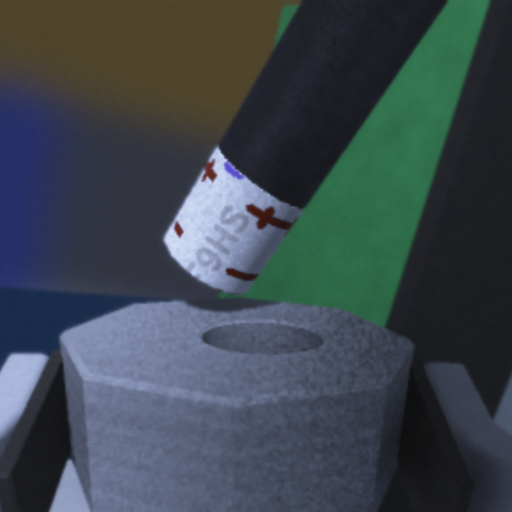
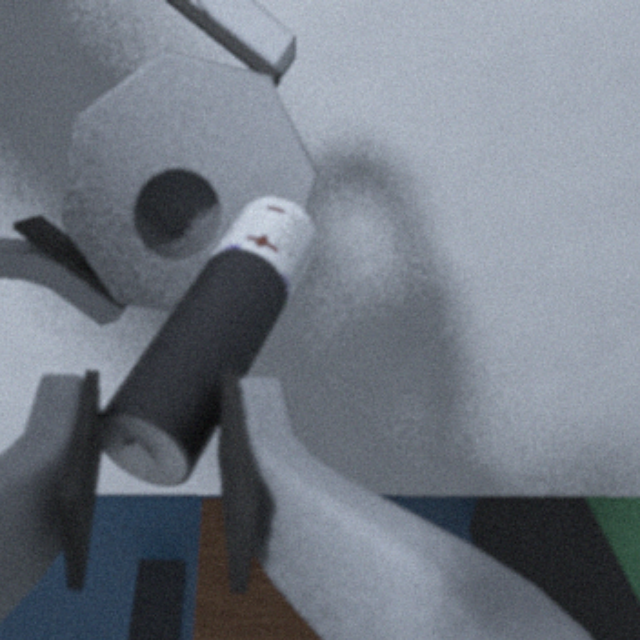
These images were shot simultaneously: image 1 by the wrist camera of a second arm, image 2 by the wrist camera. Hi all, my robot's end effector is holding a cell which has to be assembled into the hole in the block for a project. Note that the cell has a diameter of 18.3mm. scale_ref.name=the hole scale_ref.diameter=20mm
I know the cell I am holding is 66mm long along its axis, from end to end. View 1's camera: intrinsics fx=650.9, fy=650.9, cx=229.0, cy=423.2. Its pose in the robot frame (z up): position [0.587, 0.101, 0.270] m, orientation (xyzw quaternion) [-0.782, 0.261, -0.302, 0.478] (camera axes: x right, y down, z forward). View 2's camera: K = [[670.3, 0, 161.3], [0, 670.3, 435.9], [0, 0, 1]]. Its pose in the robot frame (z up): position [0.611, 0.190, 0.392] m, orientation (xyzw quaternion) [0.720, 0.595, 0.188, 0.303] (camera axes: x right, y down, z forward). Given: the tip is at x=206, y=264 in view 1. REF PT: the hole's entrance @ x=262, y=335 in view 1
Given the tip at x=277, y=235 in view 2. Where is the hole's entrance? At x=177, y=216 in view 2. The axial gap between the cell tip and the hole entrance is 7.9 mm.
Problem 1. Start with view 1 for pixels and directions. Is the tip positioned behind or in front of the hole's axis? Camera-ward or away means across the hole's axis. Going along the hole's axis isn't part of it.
Behind
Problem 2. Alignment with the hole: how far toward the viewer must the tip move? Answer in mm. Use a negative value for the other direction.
19
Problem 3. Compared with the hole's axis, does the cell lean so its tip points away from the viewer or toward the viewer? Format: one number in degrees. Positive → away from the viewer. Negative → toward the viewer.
11.9
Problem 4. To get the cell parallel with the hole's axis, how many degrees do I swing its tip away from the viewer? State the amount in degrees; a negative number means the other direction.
-11.9
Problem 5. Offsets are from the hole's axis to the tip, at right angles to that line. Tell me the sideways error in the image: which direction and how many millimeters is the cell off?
Left, 10 mm
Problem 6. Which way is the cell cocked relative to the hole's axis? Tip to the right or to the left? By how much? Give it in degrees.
Left, 31.1°
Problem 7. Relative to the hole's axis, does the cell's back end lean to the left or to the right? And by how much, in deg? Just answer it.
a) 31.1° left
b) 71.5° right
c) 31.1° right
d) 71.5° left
c
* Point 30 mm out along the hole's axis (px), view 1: x=270, y=136
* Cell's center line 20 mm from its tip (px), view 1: x=266, y=170
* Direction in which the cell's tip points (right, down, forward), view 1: [-0.53, 0.69, 0.50]
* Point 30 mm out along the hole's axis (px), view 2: x=180, y=252
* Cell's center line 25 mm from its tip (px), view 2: x=233, y=304
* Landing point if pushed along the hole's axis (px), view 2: x=272, y=226
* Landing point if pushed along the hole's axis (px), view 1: x=206, y=306
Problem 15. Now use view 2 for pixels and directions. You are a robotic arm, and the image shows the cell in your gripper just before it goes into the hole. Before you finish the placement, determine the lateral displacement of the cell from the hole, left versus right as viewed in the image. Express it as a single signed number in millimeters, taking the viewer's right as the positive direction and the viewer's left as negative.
+21 mm
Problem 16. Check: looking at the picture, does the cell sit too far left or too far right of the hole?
Too far right
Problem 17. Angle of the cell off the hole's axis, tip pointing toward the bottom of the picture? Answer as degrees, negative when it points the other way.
-19.4
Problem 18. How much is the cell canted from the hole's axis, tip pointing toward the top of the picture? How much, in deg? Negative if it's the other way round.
19.4
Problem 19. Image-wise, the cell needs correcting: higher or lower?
Higher
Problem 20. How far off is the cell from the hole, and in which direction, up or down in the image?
2 mm down
